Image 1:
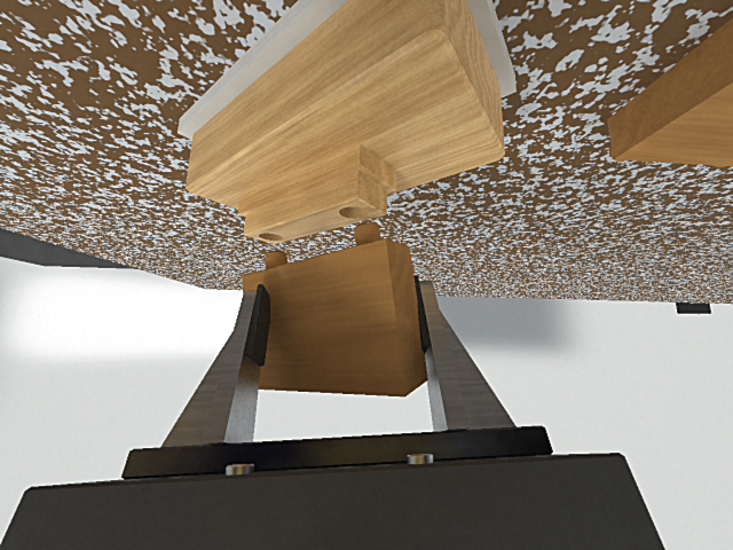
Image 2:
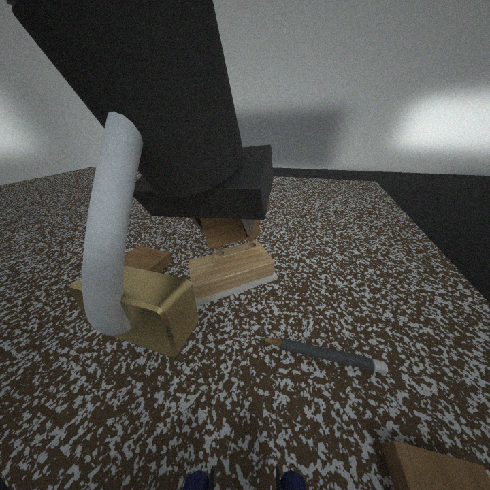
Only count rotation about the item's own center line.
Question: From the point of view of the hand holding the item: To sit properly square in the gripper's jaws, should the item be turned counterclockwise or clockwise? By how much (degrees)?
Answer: 31.6 degrees clockwise
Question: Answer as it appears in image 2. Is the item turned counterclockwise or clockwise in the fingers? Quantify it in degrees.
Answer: 31.6 degrees counterclockwise
